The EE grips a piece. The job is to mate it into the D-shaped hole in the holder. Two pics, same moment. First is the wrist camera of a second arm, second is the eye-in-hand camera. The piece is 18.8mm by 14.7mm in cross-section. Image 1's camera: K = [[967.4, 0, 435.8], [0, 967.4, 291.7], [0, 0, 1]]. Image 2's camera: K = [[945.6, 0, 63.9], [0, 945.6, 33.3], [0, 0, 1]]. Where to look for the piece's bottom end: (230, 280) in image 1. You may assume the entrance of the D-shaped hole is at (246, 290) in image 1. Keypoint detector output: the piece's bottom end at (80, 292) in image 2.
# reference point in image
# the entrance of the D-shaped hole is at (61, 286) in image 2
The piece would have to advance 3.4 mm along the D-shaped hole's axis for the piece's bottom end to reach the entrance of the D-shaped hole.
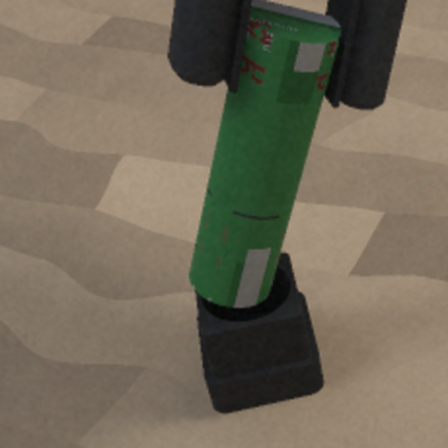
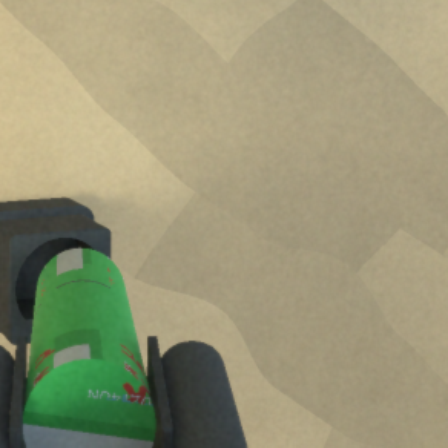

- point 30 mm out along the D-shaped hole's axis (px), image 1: (222, 187)
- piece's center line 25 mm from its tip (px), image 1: (251, 193)
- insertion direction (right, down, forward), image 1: [0.04, 0.73, 0.68]
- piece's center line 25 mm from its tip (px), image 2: (83, 330)
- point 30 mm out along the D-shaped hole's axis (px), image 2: (118, 330)
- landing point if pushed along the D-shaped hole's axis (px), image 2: (75, 288)
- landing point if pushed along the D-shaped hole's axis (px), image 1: (232, 291)

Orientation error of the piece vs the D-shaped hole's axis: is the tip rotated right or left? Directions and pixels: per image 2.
right

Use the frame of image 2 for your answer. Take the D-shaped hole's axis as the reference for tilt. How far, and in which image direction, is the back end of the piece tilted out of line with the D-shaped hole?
21° to the left

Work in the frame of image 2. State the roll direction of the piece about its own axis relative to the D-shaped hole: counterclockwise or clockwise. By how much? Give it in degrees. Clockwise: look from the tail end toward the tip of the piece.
clockwise, 8°
